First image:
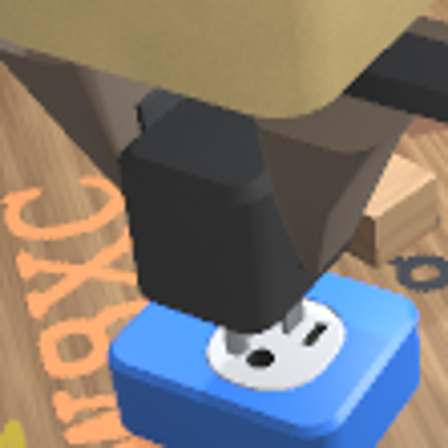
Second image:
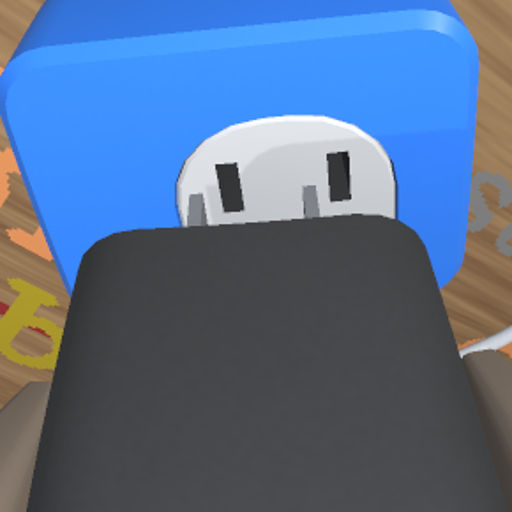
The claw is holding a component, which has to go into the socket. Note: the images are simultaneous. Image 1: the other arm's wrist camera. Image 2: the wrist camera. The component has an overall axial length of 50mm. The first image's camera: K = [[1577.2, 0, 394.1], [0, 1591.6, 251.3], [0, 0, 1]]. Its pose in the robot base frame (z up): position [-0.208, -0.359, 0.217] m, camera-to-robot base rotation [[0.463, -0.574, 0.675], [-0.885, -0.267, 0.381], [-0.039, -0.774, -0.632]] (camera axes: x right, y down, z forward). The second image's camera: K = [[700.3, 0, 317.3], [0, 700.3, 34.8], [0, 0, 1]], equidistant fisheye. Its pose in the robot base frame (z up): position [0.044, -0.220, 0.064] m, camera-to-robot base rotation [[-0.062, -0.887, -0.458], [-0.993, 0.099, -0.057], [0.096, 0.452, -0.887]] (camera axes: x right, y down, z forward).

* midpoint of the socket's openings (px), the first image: [275, 340]
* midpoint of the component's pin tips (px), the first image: [253, 332]
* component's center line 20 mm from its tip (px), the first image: [245, 254]
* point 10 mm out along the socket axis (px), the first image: [271, 303]
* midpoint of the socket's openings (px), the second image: [288, 215]
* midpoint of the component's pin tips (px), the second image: [258, 242]
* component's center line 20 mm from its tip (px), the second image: [264, 375]
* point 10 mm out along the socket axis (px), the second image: [294, 275]
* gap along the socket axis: 2.2 mm
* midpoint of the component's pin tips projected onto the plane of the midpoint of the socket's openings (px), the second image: [258, 229]
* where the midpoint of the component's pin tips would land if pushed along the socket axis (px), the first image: [254, 340]
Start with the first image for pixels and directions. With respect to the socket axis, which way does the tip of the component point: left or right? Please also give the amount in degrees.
0.8° left
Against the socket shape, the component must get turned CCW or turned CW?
CCW
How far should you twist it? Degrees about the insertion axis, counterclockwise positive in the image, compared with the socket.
+1.6
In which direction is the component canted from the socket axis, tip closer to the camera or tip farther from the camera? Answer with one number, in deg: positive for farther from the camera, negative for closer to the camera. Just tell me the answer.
-1.3
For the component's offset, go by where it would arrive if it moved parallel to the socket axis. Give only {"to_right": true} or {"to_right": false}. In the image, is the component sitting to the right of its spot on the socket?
{"to_right": false}
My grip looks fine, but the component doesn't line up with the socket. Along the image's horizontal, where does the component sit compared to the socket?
To the left of it.
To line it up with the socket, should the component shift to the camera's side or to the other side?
the camera's side
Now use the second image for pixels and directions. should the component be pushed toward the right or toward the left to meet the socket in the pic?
toward the right
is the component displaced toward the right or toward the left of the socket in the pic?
toward the left
